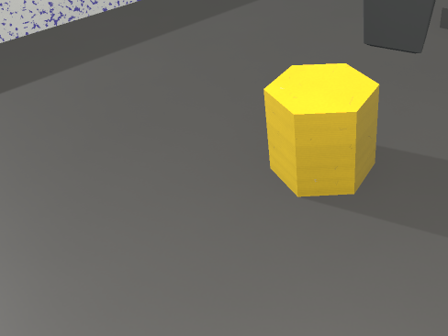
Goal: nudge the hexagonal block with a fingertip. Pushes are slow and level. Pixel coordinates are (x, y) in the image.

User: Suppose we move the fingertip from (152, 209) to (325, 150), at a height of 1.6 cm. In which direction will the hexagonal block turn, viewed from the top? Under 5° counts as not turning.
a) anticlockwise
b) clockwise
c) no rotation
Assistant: a
